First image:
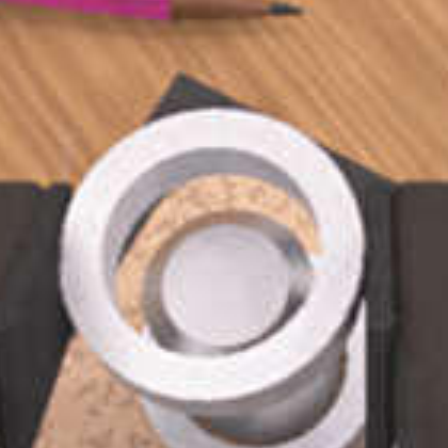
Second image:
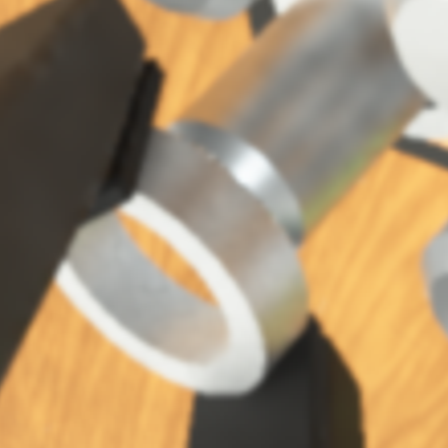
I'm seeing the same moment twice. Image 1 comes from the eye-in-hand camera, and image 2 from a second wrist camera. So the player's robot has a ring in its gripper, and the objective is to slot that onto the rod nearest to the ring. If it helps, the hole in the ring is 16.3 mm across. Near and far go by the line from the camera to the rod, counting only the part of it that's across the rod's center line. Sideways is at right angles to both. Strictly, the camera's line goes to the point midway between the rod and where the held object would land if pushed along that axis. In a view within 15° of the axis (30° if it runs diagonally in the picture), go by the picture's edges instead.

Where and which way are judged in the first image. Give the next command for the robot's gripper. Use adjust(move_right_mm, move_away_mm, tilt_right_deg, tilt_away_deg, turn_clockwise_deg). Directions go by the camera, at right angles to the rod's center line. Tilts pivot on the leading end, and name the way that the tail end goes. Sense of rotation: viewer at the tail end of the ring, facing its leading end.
adjust(0.0, 0.3, 0, 0, 0)
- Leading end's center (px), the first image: (221, 274)
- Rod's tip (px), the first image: (225, 284)
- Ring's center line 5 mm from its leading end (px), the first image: (212, 254)
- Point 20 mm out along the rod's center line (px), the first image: (186, 194)
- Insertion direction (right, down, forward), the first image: [0.05, 0.33, 0.94]
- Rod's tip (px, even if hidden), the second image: (215, 207)
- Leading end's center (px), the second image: (191, 232)
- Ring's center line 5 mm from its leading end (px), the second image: (150, 276)
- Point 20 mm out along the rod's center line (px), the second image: (45, 387)
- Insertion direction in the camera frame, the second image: [0.57, -0.64, 0.52]
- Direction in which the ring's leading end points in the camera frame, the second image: [0.56, -0.64, 0.53]
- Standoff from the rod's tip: 3.1 mm
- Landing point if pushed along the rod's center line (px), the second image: (216, 206)
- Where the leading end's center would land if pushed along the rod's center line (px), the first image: (226, 287)
